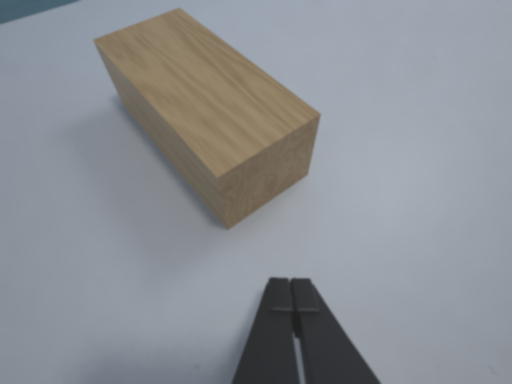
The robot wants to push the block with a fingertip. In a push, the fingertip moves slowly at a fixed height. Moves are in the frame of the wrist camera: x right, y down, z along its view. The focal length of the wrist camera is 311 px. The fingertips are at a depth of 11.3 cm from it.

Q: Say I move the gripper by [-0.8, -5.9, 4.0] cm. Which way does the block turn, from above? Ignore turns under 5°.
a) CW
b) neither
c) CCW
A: c
